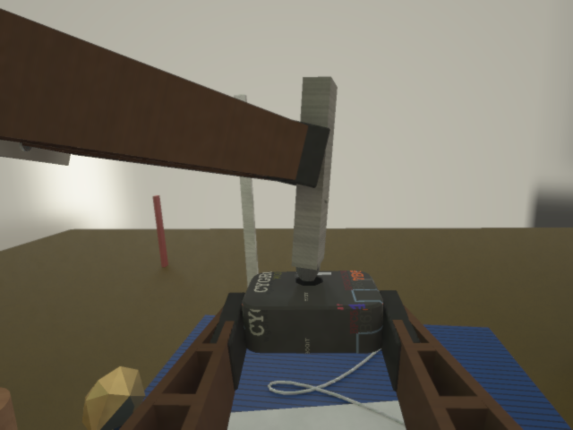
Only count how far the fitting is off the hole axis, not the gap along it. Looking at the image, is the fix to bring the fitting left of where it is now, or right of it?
The fix is to bring it right.
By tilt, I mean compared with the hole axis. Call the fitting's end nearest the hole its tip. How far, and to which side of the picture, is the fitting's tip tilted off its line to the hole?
6° to the left
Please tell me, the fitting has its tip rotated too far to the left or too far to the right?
Too far to the left.
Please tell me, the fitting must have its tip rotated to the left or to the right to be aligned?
To the right.
